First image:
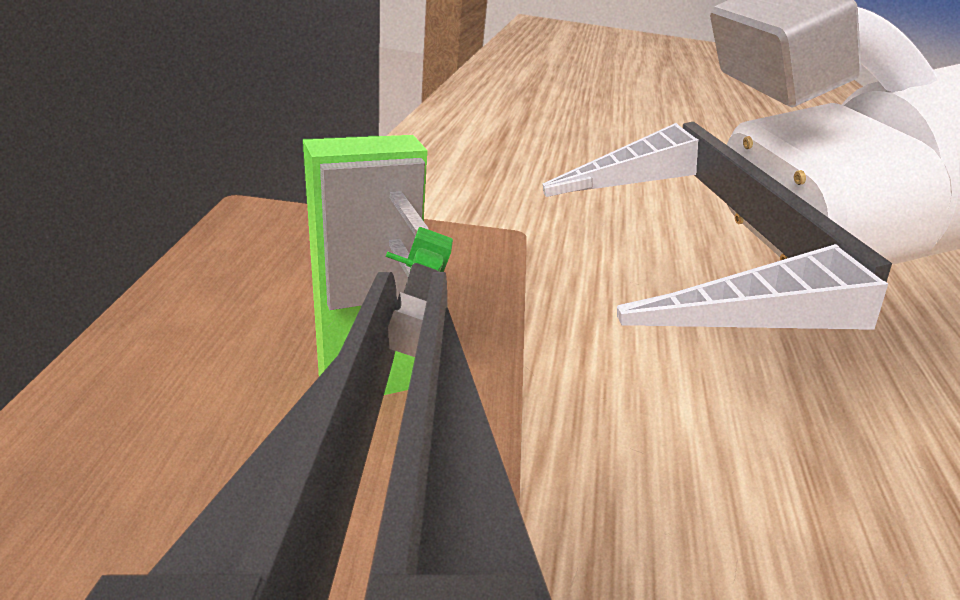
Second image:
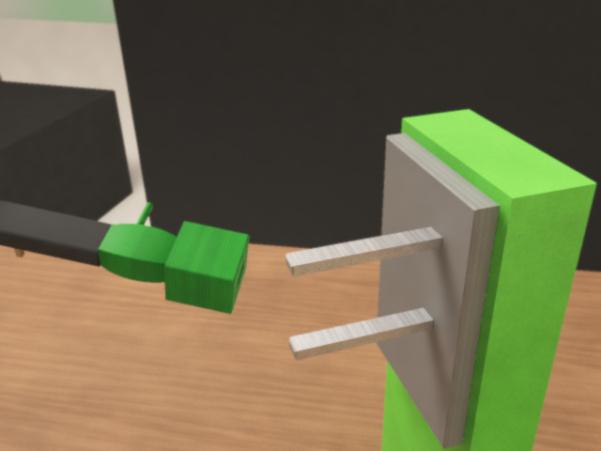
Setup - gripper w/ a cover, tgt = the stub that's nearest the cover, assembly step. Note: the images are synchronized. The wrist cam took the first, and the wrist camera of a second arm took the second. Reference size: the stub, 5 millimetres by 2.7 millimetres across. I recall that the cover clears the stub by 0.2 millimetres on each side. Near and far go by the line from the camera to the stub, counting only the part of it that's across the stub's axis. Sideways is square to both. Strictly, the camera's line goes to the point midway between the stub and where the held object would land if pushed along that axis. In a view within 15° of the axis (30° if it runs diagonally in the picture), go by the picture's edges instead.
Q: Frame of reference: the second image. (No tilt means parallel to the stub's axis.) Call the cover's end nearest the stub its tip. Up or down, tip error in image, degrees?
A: Down 23°
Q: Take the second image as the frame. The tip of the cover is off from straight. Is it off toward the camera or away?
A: toward
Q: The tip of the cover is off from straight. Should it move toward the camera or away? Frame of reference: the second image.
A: away
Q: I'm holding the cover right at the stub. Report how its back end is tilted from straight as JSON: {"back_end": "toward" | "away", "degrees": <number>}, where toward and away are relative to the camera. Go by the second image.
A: {"back_end": "away", "degrees": 15}
